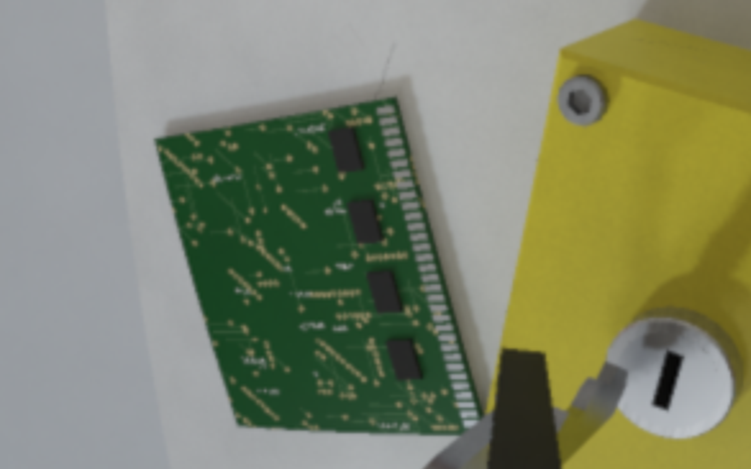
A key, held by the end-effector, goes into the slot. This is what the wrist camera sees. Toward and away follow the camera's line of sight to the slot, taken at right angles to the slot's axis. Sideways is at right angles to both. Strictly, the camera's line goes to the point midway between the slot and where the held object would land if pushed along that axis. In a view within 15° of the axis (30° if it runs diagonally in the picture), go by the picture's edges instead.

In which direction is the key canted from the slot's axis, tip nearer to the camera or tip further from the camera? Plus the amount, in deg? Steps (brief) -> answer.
Tip at (620, 376)
10 mm back along its center line: (582, 412)
If it were straight, that would be at (590, 409)
The difference has a component of 8.1 px further from the camera
At about 6.24 px/mm, that's 8.1 / 6.24 = 1.3 mm
Its back end leans asin(1.3 / 10) = 7° that way, so its tip points nearer to the camera
Answer: 7° nearer
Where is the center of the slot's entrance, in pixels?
(667, 380)
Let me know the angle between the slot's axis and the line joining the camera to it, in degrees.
33
